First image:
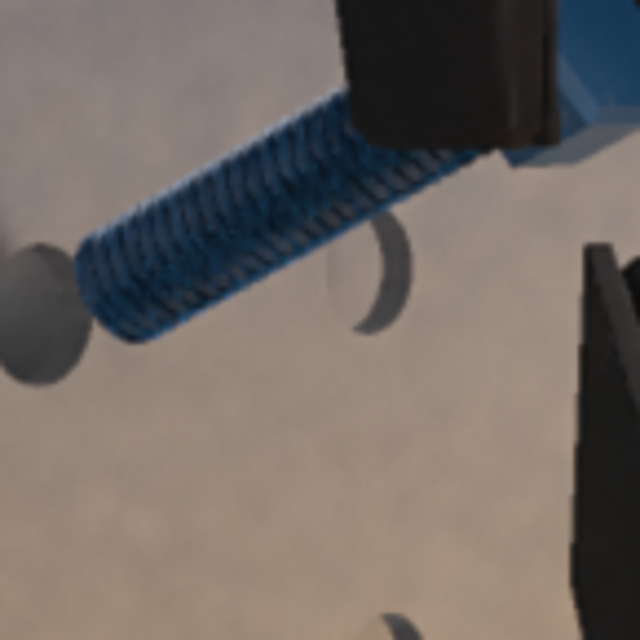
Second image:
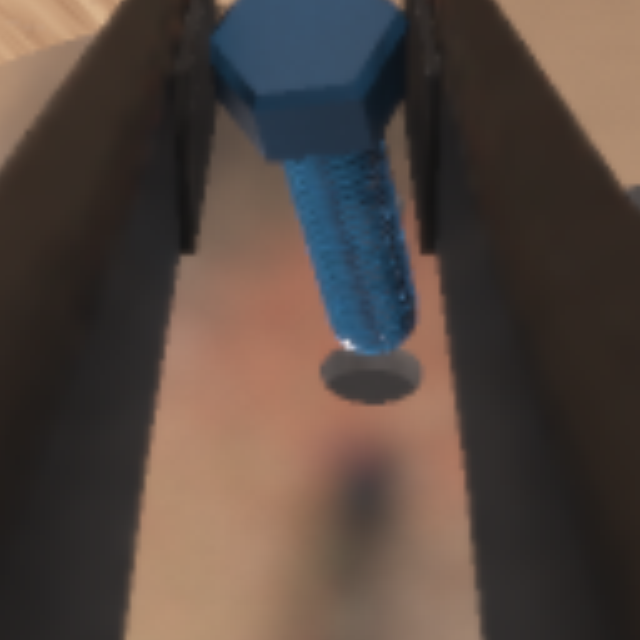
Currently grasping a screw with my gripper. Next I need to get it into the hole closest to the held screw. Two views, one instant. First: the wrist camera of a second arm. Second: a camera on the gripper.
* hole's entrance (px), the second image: (371, 372)
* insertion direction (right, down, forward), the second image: [0.00, 0.91, 0.40]
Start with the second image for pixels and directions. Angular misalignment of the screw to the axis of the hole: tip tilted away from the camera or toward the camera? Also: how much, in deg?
25° away
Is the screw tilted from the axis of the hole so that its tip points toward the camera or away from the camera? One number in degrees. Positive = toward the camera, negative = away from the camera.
-25
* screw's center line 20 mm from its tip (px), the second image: (340, 181)
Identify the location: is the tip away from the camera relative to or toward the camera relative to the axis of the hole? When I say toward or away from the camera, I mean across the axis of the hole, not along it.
toward
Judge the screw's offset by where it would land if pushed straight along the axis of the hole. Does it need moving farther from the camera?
Yes.
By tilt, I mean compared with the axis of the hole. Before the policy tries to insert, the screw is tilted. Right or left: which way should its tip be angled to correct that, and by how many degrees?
Left, 8 degrees
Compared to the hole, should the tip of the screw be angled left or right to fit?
Left.
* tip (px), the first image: (115, 290)
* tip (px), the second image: (374, 315)
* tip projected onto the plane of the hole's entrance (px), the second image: (373, 385)
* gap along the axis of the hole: 7 mm
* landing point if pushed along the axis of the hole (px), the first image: (38, 286)
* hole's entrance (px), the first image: (40, 315)
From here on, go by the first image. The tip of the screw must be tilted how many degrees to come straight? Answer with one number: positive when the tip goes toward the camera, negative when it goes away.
-6°
